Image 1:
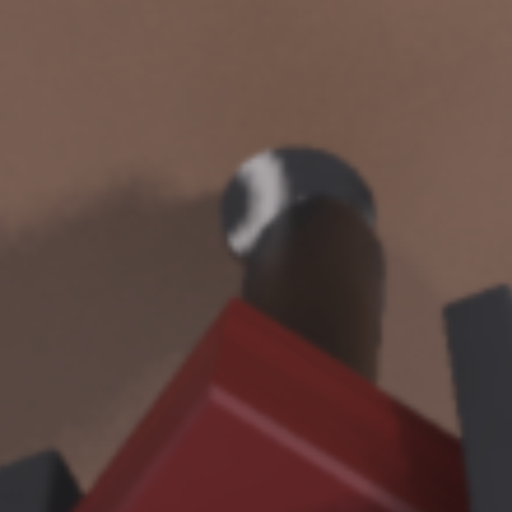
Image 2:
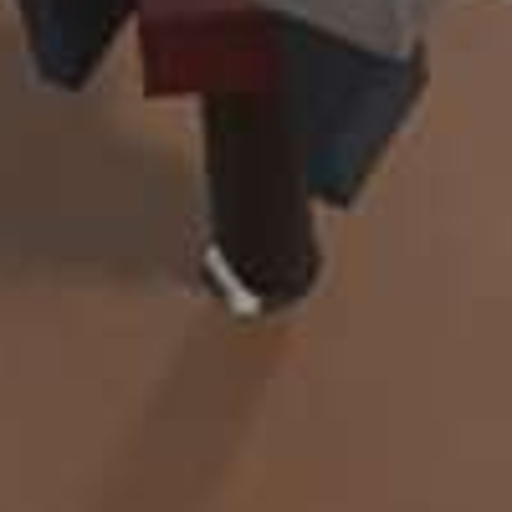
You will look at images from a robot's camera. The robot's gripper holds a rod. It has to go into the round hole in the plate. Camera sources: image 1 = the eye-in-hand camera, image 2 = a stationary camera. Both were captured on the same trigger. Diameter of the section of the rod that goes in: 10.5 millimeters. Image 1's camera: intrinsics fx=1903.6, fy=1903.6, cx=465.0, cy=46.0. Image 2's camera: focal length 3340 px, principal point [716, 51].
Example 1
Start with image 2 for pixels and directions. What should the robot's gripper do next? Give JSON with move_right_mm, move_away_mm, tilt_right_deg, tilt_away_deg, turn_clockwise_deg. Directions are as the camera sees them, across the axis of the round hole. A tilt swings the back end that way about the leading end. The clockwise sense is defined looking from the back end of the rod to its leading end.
{"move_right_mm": -0.4, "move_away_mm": 2.1, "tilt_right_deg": -2, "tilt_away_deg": -4, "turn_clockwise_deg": 0}
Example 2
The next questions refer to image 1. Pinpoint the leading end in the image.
[322, 233]
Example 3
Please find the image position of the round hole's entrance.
[297, 217]
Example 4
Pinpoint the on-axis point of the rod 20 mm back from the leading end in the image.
[304, 347]
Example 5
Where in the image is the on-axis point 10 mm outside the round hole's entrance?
[294, 278]
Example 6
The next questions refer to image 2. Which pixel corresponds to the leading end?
[266, 271]
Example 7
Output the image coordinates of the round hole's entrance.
[261, 262]
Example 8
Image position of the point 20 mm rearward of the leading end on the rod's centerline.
[256, 151]
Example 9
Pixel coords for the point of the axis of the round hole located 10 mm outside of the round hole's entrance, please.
[253, 210]
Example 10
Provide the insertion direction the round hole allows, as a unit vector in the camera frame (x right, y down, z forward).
[-0.03, 0.59, 0.81]
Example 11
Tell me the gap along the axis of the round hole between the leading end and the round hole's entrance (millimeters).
1.3
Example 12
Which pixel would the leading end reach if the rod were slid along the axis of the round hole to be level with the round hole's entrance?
[267, 278]
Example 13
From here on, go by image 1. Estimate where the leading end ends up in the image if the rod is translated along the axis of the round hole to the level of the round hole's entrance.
[322, 225]
